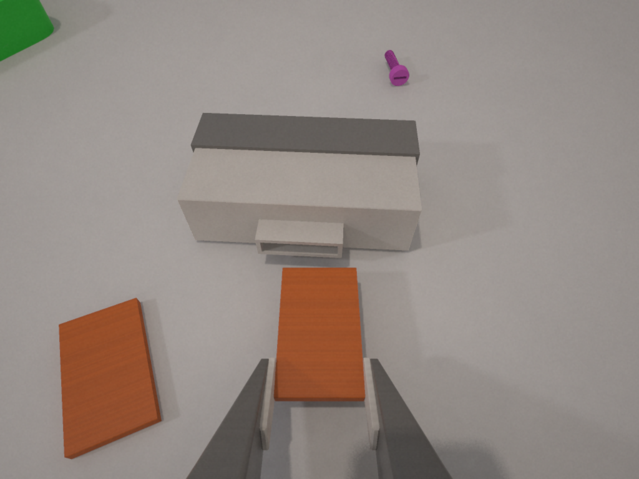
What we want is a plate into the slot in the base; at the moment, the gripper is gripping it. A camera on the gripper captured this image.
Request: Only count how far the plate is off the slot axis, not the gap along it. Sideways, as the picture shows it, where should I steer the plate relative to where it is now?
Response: Further left
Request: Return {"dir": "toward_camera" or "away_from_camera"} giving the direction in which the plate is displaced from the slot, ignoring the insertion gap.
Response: {"dir": "away_from_camera"}
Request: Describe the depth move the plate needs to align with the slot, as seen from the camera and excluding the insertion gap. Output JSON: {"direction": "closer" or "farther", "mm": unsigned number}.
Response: {"direction": "closer", "mm": 1.6}
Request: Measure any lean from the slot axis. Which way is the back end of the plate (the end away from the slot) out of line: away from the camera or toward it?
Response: Toward it
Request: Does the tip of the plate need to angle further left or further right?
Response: Further right
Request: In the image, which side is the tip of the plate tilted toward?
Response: Left
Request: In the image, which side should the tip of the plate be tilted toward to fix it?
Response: Right
